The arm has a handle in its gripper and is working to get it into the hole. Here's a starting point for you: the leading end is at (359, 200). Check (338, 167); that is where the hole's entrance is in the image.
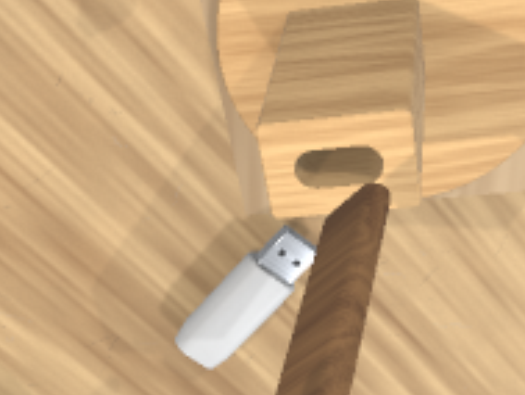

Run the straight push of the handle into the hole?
Not yet. Swing the handle's back end 4 deg right, pivoting on its leading end. Turn it 38 deg clockwise, as seen from its back end. Shift the handle 5 mm left and 4 mm away from the camera. Then push it straight in.

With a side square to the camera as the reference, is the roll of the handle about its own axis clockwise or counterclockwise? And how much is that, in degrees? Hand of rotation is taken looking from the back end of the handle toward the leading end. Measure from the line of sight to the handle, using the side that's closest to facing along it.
33 deg clockwise
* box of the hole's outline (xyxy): [294, 145, 383, 188]
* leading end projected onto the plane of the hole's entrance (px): (365, 152)
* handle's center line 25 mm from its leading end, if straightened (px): (350, 276)
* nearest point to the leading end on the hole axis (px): (331, 215)
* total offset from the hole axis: 6 mm
